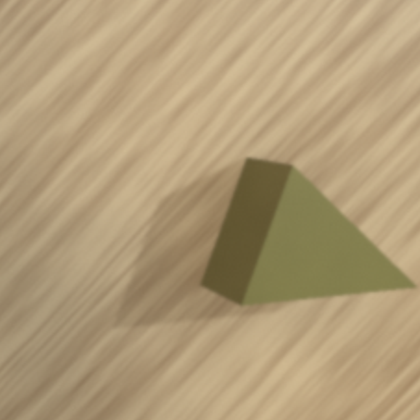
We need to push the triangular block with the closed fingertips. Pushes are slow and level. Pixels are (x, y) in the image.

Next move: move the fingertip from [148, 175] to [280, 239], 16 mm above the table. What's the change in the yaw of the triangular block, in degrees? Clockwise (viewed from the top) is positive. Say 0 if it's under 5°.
0
